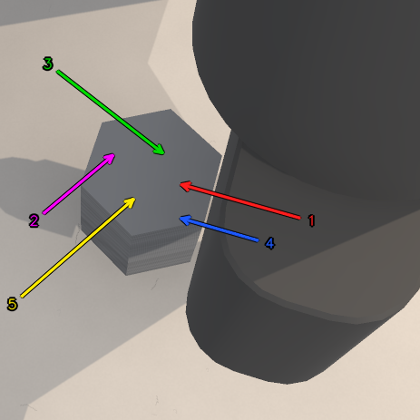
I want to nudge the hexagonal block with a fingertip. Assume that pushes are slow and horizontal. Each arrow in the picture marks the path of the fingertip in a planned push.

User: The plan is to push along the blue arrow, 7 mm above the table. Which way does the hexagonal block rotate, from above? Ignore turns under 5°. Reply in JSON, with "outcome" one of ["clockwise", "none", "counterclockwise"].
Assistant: {"outcome": "none"}
